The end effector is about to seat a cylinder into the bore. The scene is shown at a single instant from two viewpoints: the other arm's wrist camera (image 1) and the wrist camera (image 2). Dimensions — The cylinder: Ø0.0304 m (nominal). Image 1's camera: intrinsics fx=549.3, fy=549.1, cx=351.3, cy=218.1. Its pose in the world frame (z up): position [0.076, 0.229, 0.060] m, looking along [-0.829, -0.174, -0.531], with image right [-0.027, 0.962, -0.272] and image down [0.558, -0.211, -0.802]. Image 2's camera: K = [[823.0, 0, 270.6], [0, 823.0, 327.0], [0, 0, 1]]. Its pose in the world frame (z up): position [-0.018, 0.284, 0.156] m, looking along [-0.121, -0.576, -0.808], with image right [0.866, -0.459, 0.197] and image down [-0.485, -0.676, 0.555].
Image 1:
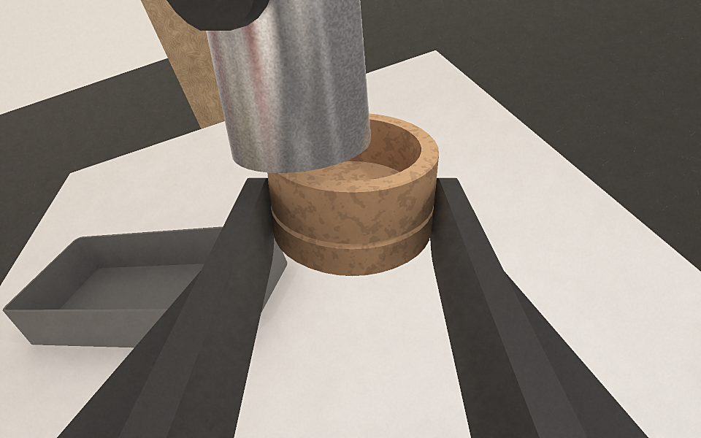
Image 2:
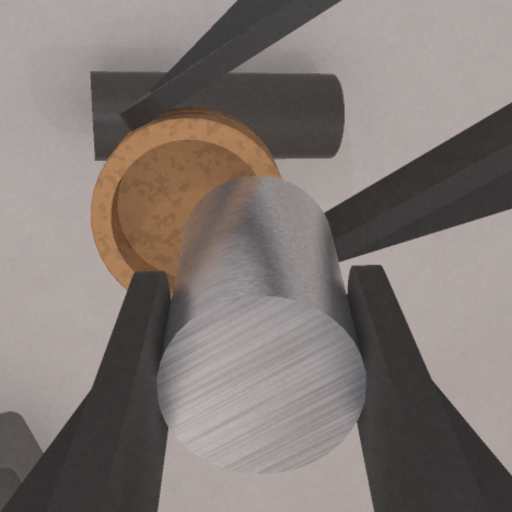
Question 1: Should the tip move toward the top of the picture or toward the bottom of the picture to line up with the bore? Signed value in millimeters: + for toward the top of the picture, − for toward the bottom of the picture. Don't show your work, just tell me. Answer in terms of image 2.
4.8

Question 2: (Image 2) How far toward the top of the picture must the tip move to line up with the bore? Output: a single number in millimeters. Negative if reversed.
4.8

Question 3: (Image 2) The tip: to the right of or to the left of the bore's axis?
right

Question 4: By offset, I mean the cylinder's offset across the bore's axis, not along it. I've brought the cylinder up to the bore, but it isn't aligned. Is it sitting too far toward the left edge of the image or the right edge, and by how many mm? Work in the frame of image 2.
The right edge, 13.3 mm

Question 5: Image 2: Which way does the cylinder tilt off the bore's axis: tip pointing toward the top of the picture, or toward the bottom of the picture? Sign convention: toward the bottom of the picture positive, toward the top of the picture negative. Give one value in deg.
-8
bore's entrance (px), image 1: (352, 146)
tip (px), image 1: (301, 144)
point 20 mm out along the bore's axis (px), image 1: (352, 62)
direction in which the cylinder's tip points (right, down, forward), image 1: [0.09, 0.88, 0.47]
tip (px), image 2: (257, 248)
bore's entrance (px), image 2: (191, 220)
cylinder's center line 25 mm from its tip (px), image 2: (259, 303)
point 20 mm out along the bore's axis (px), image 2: (188, 245)
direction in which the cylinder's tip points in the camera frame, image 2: [-0.03, -0.47, 0.88]
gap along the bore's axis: 4.8 mm
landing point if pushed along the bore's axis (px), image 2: (256, 242)
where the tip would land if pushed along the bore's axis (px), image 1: (302, 164)
